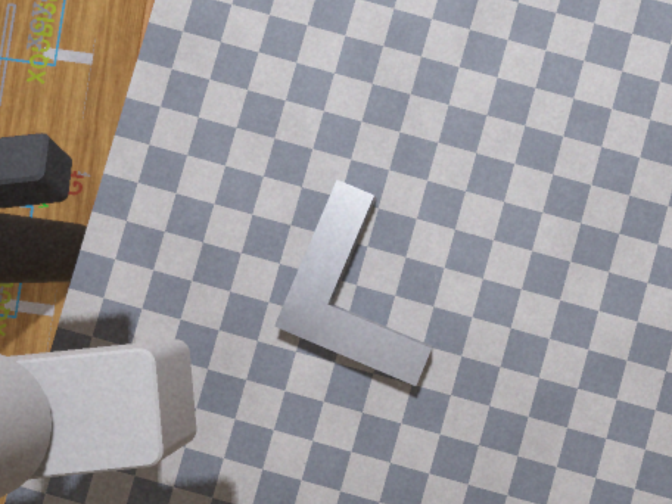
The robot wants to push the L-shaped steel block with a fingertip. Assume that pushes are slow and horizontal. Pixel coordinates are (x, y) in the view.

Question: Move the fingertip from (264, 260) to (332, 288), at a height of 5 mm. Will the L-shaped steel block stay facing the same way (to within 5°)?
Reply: Yes

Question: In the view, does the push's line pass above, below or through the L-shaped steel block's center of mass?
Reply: Through it

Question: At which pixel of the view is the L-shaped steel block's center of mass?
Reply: (345, 295)

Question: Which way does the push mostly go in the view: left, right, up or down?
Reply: right
